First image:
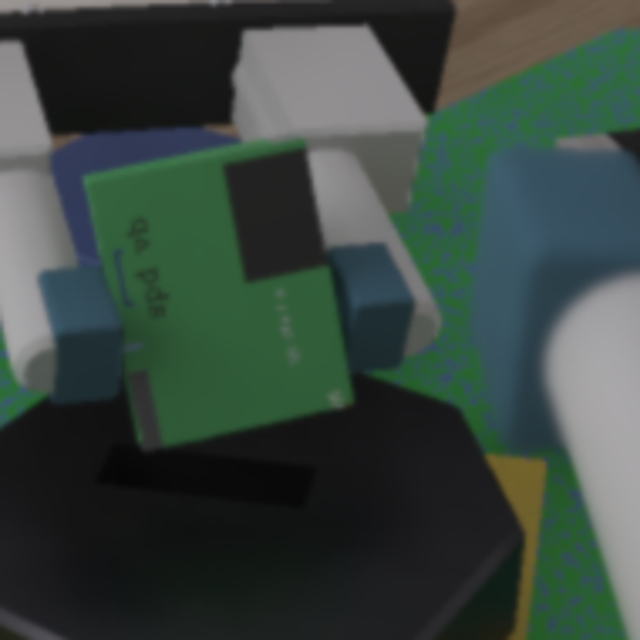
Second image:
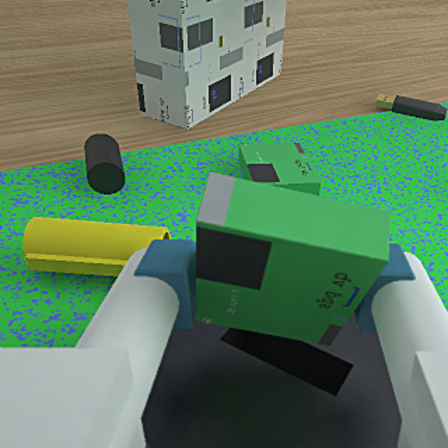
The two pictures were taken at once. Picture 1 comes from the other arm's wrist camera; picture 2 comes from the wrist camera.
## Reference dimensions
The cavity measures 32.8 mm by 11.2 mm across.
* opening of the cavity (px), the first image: (206, 475)
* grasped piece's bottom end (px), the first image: (244, 420)
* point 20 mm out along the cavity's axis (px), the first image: (203, 364)
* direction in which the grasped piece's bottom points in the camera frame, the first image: [0.19, 0.96, 0.19]
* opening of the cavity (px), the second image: (286, 352)
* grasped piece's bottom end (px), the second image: (267, 313)
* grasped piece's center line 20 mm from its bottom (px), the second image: (279, 274)
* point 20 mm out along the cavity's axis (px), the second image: (293, 293)
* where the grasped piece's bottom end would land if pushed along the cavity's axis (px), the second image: (264, 343)
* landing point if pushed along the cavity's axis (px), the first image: (244, 478)

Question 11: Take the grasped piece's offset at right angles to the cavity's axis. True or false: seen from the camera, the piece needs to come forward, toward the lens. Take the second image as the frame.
True

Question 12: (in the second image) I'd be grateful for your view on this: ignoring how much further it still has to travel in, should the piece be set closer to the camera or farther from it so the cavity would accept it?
closer

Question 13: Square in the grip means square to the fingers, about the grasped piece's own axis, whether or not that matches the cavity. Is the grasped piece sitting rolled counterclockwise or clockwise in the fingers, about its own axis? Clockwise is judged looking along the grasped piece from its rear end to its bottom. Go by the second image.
clockwise

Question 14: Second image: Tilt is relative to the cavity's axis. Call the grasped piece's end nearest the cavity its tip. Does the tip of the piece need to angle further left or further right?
Further right

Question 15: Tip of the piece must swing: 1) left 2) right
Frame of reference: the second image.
2

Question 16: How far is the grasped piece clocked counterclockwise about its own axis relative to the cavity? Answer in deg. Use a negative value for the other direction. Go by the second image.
24

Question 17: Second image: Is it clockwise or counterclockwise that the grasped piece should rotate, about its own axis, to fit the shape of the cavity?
clockwise

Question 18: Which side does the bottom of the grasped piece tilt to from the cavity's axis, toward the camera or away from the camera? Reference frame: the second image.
away

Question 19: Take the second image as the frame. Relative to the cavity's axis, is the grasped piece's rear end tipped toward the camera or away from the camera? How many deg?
toward, 20°

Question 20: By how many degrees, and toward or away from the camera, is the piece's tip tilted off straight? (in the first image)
19 degrees, toward the camera.

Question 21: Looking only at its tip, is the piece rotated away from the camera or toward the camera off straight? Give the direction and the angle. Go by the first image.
Toward the camera, 19°

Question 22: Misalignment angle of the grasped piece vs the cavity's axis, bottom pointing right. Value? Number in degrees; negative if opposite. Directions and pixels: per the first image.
10

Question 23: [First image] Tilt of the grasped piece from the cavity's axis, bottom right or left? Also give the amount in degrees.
right, 10°
